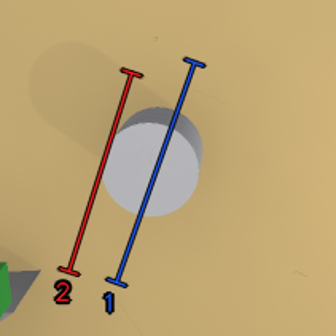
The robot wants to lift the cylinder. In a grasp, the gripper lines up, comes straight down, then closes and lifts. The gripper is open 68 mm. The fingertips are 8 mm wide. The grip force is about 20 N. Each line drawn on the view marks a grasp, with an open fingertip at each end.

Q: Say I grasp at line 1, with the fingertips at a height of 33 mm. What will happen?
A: The fingers miss it, and close on air.
